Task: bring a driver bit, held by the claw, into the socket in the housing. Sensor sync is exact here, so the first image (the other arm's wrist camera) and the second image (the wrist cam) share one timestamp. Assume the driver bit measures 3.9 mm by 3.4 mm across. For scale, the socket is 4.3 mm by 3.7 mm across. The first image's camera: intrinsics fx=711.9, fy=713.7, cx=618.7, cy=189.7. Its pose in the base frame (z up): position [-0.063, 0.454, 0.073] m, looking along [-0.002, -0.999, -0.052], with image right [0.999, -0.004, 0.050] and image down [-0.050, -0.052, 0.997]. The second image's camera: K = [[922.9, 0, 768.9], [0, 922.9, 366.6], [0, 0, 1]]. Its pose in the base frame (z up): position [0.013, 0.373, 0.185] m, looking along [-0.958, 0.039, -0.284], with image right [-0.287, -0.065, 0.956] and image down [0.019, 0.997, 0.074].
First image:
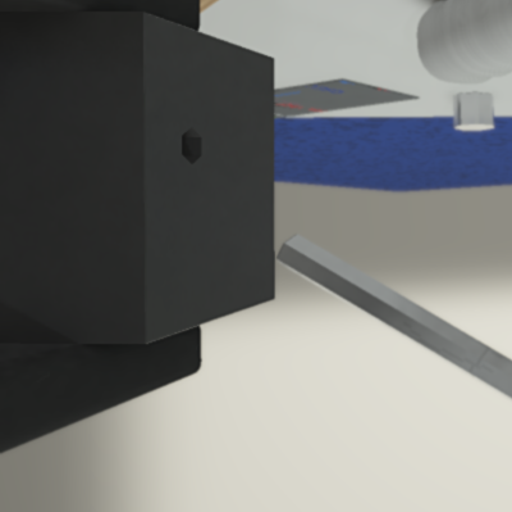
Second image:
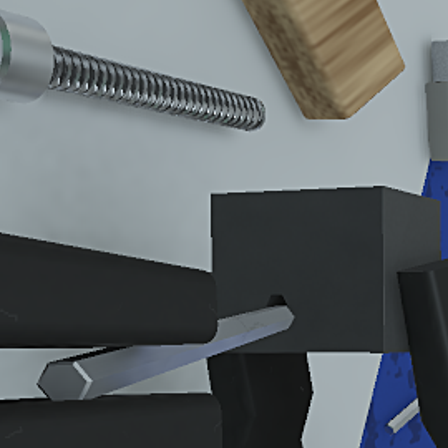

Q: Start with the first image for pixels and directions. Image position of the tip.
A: (287, 248)

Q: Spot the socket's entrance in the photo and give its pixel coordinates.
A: (191, 145)

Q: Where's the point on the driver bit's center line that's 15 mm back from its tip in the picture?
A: (403, 316)

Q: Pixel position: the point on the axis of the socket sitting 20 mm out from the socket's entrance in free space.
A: (368, 146)

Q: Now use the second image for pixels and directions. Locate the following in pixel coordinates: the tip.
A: (280, 317)

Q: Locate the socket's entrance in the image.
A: (276, 305)

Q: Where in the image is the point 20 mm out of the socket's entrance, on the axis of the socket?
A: (173, 299)

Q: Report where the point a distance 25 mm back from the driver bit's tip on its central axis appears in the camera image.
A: (230, 332)

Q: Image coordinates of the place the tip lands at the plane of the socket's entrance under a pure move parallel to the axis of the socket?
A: (335, 319)

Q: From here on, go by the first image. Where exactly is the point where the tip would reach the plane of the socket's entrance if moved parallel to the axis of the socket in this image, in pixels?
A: (179, 248)

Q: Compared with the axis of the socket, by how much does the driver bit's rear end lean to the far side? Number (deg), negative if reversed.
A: -6.1

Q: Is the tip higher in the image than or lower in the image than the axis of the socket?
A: Lower

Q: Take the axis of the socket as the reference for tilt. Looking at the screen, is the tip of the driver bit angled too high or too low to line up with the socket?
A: Too high

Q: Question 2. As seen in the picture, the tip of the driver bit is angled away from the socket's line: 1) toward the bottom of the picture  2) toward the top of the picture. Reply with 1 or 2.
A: 2

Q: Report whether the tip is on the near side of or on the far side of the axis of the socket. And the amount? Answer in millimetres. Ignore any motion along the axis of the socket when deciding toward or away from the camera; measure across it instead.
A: Near side, 2.1 mm

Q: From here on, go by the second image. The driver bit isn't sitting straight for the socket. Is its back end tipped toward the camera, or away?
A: Toward

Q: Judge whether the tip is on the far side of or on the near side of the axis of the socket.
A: Near side

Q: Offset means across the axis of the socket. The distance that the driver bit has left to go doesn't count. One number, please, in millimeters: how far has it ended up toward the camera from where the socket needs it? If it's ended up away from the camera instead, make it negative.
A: +11.4 mm
